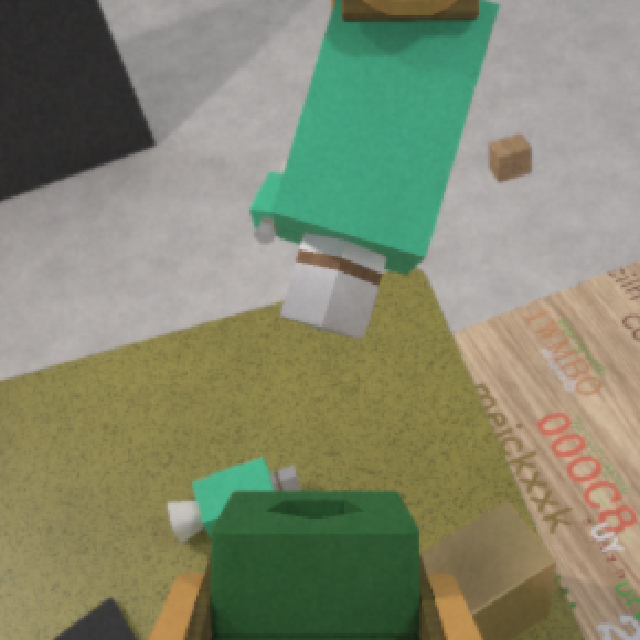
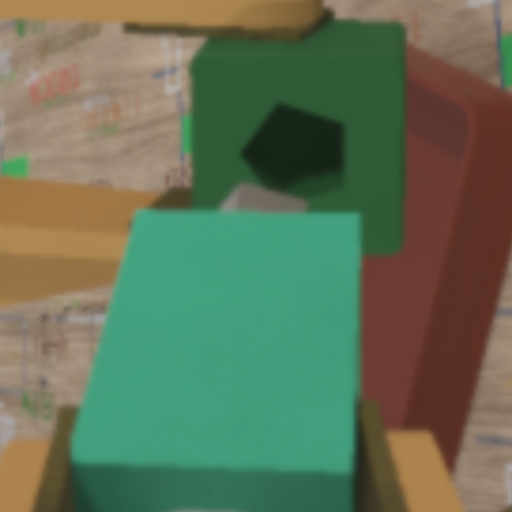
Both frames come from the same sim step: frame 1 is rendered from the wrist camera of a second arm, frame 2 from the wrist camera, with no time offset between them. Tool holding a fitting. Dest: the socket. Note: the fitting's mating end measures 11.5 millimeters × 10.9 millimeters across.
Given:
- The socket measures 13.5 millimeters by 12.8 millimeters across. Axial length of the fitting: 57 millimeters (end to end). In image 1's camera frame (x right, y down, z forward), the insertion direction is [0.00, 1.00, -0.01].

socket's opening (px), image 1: (315, 507)
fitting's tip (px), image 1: (321, 328)
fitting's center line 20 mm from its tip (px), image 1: (362, 187)
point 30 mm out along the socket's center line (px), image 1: (315, 288)
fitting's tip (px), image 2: (261, 226)
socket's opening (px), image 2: (296, 155)
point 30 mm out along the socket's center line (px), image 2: (270, 237)
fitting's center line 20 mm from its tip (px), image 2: (243, 352)
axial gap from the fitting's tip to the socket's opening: 24.4 mm
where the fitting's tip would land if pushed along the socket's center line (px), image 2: (283, 160)
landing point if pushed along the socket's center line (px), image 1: (321, 510)

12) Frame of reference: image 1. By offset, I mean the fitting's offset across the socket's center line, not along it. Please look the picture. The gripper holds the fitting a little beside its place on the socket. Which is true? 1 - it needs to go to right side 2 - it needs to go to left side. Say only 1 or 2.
2

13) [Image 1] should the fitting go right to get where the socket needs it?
no

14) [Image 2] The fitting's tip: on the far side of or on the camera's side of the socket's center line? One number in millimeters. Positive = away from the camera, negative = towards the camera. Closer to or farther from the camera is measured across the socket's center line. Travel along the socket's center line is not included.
+1.2

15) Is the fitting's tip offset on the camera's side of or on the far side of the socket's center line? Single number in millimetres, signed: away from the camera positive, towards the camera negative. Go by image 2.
+1.2
